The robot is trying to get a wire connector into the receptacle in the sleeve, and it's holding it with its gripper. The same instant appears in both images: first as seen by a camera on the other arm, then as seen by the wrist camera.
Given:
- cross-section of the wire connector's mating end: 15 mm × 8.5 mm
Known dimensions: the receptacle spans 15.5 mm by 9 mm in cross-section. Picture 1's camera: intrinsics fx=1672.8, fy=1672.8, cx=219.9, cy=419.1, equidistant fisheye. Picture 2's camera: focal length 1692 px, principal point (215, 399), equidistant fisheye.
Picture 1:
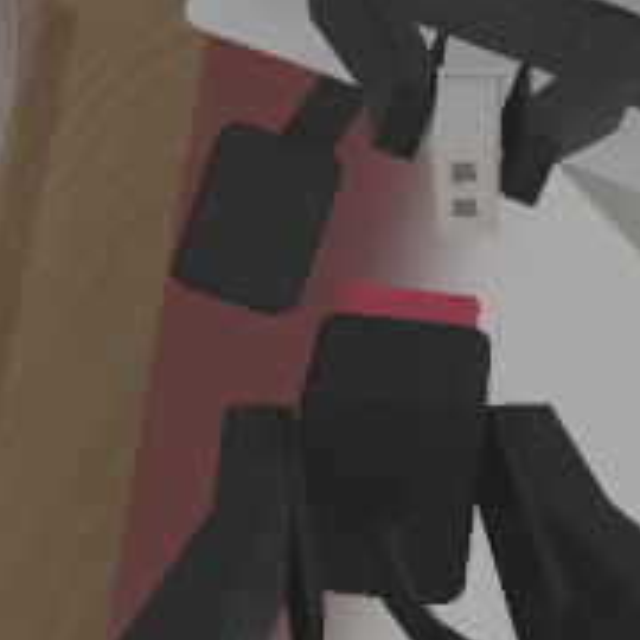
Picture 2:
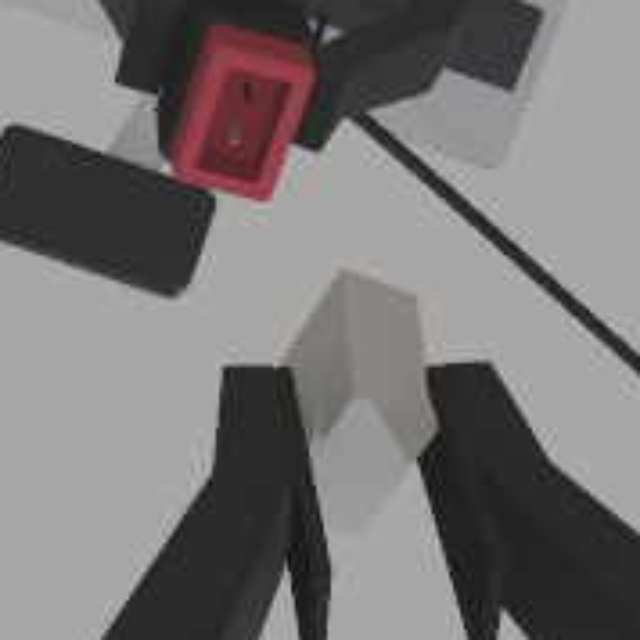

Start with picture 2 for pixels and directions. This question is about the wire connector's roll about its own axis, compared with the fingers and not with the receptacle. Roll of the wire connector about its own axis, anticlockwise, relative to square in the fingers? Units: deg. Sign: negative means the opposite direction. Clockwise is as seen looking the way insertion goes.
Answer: -23
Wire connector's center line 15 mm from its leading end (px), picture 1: (469, 132)
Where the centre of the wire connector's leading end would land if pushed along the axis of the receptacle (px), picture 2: (283, 101)
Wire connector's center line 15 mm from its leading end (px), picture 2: (353, 433)
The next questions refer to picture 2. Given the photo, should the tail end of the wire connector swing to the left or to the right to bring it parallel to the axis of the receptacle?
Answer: Right
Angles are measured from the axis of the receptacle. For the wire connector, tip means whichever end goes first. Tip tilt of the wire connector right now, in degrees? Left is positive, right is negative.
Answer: -6°
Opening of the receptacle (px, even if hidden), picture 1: (404, 374)
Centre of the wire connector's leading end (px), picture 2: (344, 331)
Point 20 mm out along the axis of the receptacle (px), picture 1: (417, 287)
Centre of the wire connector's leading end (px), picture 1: (464, 190)
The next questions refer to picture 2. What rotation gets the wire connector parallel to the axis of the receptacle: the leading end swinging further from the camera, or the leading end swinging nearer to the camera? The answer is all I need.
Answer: Further
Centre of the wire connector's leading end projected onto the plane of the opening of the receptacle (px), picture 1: (438, 418)
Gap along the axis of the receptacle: 60.4 mm
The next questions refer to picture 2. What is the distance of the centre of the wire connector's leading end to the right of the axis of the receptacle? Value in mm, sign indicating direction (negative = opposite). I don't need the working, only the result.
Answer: 6.1
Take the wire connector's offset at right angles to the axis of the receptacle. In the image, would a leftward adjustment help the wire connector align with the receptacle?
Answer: Yes
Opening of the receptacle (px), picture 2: (243, 126)
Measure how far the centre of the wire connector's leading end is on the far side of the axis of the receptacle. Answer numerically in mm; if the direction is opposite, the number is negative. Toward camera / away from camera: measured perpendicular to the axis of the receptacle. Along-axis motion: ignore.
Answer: -2.3
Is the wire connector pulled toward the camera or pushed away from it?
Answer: pulled
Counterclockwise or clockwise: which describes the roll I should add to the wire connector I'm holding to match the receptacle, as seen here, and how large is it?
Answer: Counterclockwise, 7°.
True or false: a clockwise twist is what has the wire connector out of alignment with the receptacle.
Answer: True
